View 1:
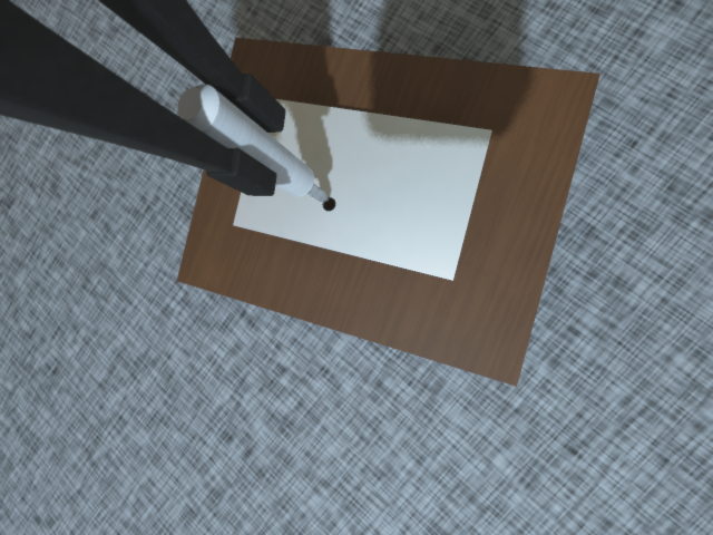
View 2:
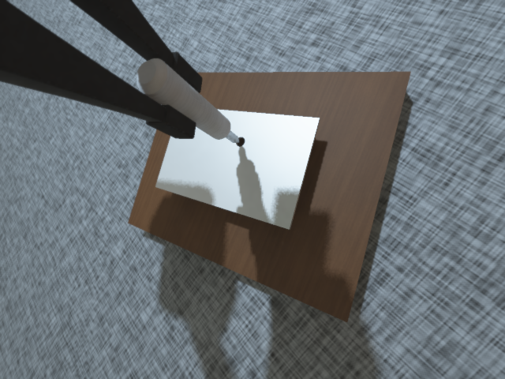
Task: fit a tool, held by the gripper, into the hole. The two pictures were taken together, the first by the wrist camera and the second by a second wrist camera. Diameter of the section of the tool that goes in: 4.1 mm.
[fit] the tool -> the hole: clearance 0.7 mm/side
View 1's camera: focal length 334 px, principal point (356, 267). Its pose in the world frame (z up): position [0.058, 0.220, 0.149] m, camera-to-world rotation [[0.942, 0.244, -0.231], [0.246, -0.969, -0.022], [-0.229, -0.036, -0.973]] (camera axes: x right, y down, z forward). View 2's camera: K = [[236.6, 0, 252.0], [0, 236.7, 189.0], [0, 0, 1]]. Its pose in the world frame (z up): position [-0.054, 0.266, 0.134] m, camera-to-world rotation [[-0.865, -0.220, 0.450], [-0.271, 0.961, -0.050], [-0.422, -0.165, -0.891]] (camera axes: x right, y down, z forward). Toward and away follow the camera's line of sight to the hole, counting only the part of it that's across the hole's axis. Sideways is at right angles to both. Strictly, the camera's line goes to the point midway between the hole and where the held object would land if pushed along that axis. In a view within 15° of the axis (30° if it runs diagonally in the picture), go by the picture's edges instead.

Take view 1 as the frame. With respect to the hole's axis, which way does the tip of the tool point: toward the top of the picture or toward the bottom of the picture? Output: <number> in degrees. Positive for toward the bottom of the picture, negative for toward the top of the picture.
3.8
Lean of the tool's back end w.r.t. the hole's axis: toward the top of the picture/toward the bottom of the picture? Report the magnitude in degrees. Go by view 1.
up, 3.8°
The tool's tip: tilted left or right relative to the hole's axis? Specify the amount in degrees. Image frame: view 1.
right, 5.9°
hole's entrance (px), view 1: (329, 204)
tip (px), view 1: (327, 200)
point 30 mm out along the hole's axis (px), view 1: (296, 181)
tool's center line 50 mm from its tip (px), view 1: (239, 138)
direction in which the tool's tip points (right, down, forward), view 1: [0.33, 0.10, 0.94]
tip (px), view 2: (239, 142)
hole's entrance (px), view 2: (240, 141)
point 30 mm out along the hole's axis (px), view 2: (206, 116)
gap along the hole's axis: 1.3 mm
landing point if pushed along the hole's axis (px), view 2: (240, 143)
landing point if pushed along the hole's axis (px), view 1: (328, 201)
